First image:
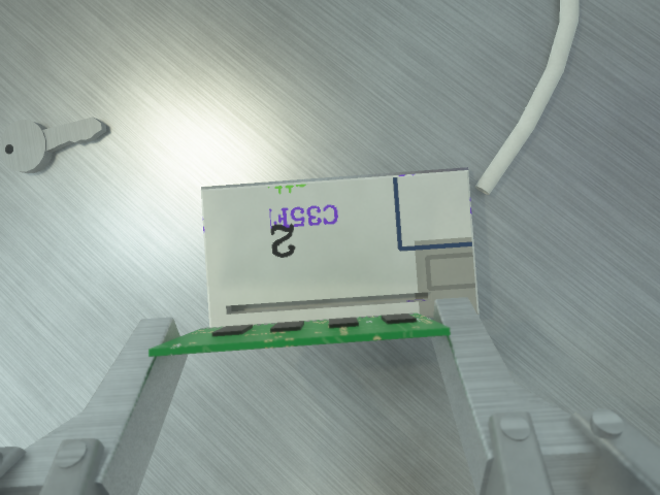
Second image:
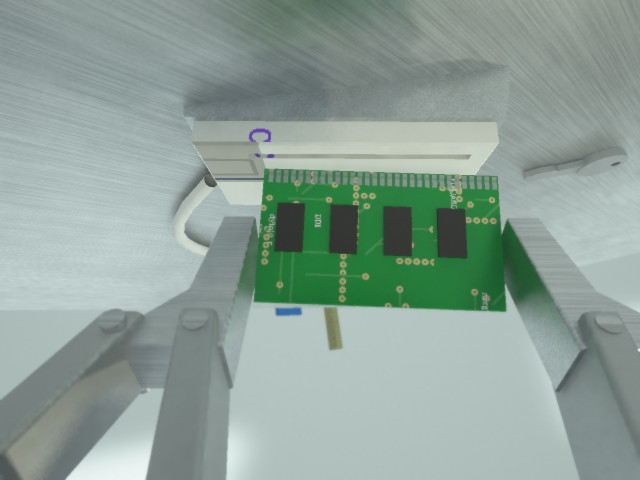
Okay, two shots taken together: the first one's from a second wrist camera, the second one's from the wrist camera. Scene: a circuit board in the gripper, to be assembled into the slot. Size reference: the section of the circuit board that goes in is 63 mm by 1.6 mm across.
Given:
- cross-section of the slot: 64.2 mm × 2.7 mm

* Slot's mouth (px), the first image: (328, 303)
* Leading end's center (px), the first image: (310, 322)
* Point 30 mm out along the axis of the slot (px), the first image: (323, 320)
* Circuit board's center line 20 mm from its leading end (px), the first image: (305, 332)
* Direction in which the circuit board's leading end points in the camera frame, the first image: [-0.01, 0.08, 1.00]
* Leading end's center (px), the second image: (380, 172)
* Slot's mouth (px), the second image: (358, 156)
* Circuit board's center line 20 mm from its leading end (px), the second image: (379, 244)
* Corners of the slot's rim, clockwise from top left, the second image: (246, 153), (471, 154), (468, 159), (248, 158)
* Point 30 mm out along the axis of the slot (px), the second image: (360, 257)
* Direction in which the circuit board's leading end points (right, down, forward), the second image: [0.04, -0.97, 0.24]
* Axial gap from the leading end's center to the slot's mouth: 0.0074 m
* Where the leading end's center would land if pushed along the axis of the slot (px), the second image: (379, 148)
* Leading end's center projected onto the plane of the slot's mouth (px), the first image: (311, 318)
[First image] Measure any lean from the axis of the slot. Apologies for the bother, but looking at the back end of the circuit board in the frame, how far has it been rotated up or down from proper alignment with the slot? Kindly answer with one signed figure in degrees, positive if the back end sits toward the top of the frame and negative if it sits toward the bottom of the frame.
+4°
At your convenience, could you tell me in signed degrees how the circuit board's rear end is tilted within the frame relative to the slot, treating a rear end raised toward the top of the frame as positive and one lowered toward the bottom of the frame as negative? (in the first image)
+4°
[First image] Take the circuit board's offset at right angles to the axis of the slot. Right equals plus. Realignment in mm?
5.1 mm
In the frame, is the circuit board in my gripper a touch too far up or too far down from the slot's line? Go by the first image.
down
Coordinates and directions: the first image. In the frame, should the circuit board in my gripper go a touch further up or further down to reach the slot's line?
up
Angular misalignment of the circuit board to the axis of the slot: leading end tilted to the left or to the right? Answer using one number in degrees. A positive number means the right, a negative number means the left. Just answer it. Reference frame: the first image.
-1
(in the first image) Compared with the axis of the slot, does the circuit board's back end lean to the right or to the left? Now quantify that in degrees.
1° right
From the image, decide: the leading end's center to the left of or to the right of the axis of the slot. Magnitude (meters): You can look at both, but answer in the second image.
0.0059 m right
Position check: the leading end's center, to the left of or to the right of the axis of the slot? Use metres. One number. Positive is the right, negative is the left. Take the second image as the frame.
0.0059
